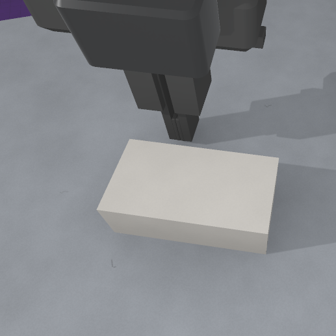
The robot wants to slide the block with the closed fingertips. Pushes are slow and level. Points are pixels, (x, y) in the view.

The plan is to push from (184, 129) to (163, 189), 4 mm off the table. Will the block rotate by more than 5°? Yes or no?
Yes
